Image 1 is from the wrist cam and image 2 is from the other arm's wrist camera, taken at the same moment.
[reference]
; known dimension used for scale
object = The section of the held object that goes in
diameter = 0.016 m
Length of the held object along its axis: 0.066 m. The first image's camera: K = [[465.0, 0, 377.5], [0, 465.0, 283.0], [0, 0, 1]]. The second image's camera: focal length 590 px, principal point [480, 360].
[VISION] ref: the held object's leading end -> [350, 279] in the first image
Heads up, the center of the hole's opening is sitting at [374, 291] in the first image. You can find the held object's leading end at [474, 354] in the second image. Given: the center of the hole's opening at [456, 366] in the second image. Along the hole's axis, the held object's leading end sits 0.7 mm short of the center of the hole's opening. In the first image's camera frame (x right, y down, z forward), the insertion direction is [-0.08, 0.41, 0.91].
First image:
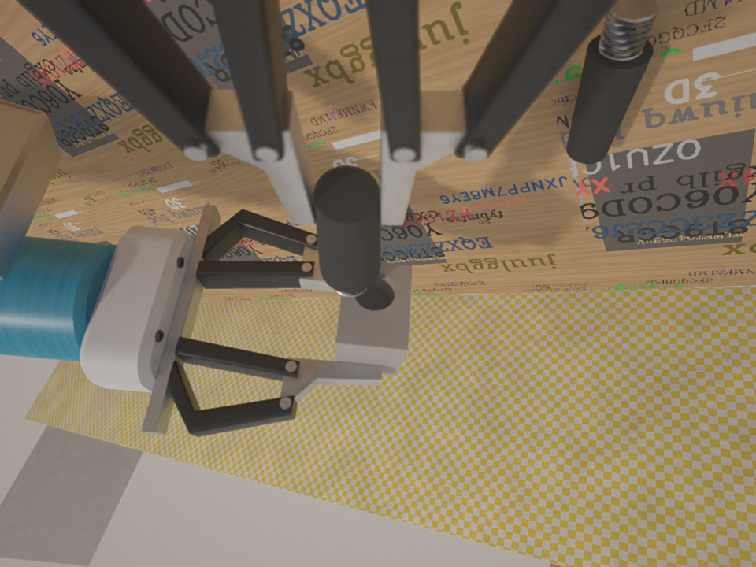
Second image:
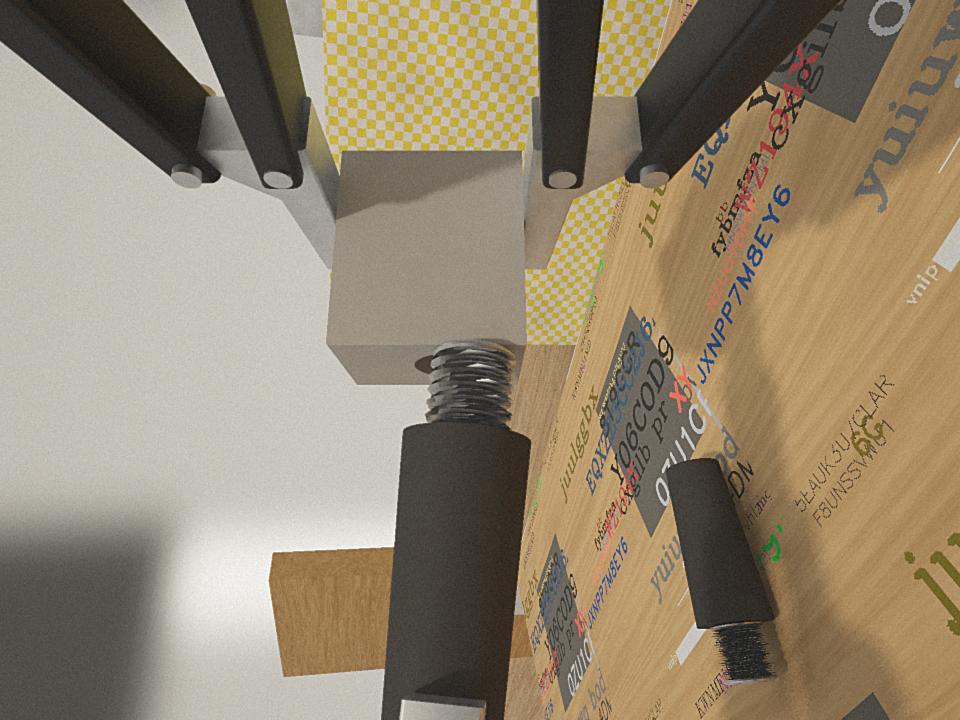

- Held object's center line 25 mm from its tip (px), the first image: [349, 254]
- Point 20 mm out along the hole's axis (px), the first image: [378, 269]
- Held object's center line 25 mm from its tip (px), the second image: [462, 490]
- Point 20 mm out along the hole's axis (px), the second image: [455, 465]
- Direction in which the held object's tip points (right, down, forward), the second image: [0.08, -0.94, 0.33]
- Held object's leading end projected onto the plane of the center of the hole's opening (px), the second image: [474, 350]
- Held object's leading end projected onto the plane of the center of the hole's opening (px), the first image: [350, 280]
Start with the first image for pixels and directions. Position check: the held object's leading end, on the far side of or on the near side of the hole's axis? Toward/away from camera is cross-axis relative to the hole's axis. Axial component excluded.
Far side
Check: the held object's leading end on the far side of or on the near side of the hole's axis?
Far side
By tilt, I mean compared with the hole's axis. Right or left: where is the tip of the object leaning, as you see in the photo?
right
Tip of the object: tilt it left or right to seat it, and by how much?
Left by 1.8°
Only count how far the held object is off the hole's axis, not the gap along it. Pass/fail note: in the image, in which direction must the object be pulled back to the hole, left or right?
Right
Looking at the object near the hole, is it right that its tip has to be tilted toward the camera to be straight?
Yes
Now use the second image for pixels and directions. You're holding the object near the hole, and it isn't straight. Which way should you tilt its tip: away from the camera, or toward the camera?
toward
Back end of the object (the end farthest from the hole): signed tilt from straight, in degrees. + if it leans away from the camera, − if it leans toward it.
-1.7°
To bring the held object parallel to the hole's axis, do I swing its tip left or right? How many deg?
4.5° left
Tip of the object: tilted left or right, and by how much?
Right by 4.5°
